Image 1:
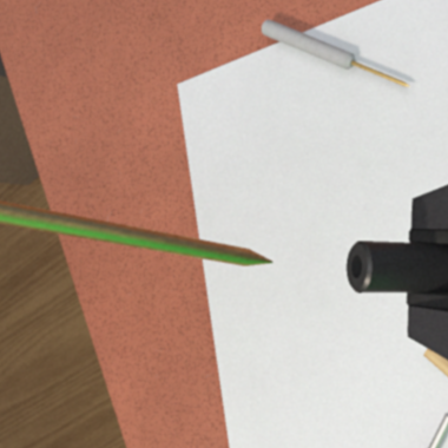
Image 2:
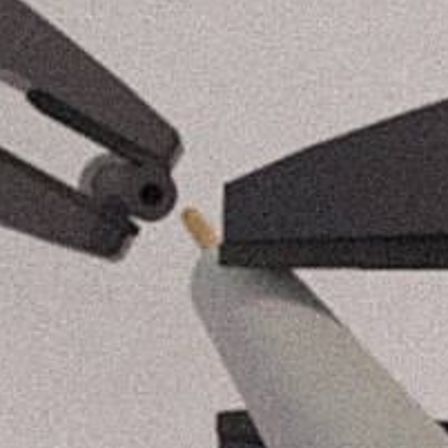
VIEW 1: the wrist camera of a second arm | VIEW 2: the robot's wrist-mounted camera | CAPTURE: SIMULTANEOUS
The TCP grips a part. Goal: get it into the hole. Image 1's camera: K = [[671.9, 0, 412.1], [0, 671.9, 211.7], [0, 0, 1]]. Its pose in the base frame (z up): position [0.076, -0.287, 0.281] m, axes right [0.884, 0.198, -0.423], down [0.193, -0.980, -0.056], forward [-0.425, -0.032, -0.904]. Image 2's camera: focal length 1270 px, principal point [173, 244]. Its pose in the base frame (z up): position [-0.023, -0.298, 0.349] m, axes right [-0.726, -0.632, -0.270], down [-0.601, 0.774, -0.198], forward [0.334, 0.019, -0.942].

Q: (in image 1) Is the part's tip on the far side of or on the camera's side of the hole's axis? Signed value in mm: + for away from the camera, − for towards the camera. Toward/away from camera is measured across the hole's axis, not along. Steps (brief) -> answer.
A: Image 1: leading end at [272, 262], hole at [356, 266]
Image 2: leading end at [186, 211], hole at [151, 194]
Let g be the gap along the axis, d the offset away from image 1's camera, and s the offset downward in image 1
s ≈ -0.4 mm
In image 1 it looks 10.3 mm out along the axis: 0.89 g + 0.46 d = 10.3
In image 2 it looks 4.3 mm out along the axis: 0.21 g + 0.94 d + 0.26 s = 4.3
Solving: g = 10.3 mm, d = 2.4 mm
Final answer: 2.4
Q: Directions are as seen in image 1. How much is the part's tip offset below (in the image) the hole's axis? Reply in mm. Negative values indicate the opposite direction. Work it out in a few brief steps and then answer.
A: Leading end at [272, 262], hole at [356, 266]
Gap along the axis ≈ 10.4 mm
Pushed straight in, it lands at [348, 263]
Its miss has a component of 3.1 px up in the image
Scale that way ≈ 7.74 px/mm
Offset = 3.1 / 7.74 = 0.4 mm
Final answer: -0.4
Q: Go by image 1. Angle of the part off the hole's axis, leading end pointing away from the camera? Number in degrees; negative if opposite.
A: 3
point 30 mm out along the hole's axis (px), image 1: [100, 263]
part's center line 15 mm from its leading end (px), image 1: [147, 239]
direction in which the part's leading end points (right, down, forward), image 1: [0.81, 0.21, 0.55]
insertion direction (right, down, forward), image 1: [0.85, 0.06, 0.53]
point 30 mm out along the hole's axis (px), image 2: [214, 208]
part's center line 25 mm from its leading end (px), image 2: [218, 257]
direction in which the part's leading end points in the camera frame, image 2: [-0.11, -0.20, 0.97]
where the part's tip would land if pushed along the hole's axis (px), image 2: [166, 206]
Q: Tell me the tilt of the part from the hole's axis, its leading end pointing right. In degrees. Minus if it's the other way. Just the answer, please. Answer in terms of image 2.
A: 6
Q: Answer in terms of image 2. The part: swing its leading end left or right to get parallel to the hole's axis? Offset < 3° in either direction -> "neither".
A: left
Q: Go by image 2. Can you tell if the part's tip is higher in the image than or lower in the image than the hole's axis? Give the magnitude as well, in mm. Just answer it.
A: 1.5 mm lower
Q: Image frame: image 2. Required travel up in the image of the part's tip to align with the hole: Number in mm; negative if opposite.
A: 1.5
